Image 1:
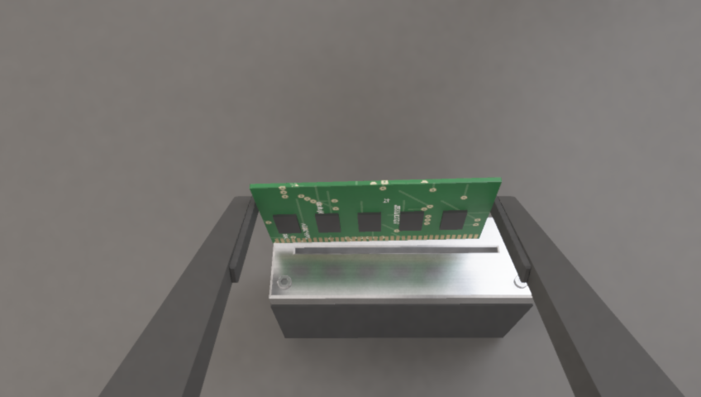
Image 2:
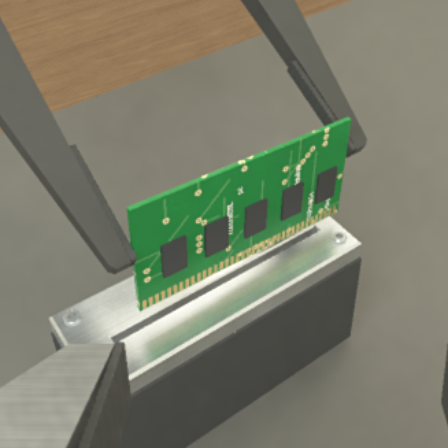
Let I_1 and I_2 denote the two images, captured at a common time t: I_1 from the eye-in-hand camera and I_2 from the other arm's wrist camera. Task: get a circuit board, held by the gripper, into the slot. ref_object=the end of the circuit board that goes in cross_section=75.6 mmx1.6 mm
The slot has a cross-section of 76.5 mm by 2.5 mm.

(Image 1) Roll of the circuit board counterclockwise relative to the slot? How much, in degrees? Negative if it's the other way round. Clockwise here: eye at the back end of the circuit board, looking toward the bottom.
0.0
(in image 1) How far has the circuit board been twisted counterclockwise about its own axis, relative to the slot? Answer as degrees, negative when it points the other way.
0.0
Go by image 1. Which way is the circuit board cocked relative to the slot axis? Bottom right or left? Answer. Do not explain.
right
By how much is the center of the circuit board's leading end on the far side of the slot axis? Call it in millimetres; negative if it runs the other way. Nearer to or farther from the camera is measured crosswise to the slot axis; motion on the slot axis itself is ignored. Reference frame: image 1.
0.0
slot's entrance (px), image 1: (396, 249)
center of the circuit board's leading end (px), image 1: (375, 239)
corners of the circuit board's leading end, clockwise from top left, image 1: (277, 239), (474, 235), (474, 239), (277, 243)
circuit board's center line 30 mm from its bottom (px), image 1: (374, 197)
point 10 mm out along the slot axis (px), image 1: (398, 237)
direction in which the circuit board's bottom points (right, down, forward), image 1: [0.05, 0.51, 0.86]
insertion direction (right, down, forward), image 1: [0.01, 0.51, 0.86]
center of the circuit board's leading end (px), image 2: (246, 255)
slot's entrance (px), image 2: (223, 278)
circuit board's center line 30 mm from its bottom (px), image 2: (249, 182)
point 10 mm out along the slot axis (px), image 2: (223, 256)
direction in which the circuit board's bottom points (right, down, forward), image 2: [-0.06, 0.81, 0.58]
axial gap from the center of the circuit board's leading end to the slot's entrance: 6.3 mm
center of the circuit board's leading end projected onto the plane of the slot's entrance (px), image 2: (247, 269)
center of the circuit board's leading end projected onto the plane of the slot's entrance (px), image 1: (374, 246)
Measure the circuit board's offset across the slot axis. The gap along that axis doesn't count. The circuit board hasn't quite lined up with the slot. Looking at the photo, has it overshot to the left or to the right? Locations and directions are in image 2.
It has overshot to the right.
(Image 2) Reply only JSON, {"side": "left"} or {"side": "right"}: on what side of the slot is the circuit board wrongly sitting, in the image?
{"side": "right"}
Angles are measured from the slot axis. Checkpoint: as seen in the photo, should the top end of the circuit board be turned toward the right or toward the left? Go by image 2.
left
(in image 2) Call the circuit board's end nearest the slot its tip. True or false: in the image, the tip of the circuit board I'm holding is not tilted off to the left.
False
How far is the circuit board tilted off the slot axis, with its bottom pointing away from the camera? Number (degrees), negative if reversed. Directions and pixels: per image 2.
-1.3
